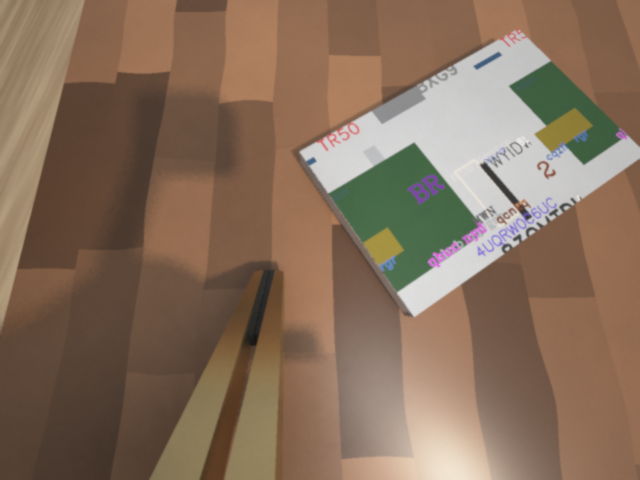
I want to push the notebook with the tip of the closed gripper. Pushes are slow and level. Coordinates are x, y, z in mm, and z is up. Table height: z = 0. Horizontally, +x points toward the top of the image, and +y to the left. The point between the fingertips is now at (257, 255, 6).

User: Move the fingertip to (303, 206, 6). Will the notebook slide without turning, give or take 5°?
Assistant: No.

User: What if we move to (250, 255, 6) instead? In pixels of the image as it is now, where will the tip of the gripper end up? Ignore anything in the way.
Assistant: (269, 290)

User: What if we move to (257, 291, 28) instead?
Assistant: (154, 269)

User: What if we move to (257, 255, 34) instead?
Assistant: (254, 266)
